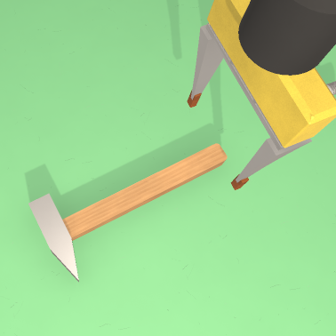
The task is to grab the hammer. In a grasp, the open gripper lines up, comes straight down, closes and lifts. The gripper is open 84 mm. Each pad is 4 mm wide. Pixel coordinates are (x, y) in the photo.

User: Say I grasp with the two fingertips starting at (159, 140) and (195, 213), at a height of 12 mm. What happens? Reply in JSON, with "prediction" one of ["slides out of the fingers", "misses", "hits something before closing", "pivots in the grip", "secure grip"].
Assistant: {"prediction": "pivots in the grip"}
